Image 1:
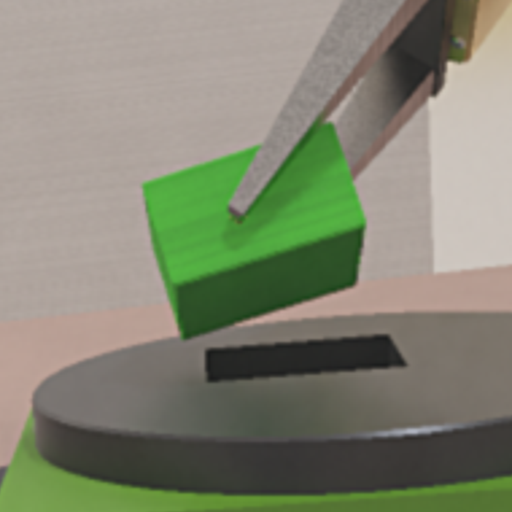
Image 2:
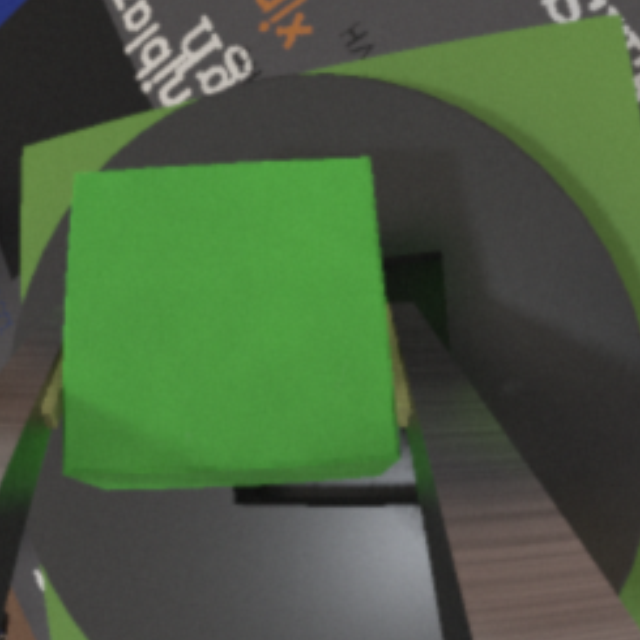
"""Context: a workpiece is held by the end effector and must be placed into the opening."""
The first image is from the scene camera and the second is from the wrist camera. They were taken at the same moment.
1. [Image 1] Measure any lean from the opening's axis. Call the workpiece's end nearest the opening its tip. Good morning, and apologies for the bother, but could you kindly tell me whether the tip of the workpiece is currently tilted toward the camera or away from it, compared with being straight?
Toward
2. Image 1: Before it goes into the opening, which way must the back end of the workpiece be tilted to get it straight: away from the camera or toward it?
The back end must be tilted 26° toward the camera.
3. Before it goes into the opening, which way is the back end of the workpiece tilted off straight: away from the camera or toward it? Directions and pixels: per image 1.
The back end is tilted 26° away from the camera.
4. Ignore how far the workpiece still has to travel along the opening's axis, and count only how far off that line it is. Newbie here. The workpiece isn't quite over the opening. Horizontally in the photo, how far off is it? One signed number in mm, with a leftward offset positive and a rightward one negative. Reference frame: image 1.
+7.9 mm
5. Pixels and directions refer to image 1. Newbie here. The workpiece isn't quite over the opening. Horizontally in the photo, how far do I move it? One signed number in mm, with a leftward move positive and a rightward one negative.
-7.9 mm
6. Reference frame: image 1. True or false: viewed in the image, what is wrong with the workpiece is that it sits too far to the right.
False
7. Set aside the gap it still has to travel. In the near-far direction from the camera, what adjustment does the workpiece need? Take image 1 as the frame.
Move it farther from the camera.
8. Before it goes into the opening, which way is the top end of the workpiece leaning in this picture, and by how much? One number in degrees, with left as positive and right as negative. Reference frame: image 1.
14°
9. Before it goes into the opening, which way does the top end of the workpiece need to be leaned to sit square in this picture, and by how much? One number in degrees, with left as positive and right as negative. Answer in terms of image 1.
-14°
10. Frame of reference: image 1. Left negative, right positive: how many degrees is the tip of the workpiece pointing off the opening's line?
14°
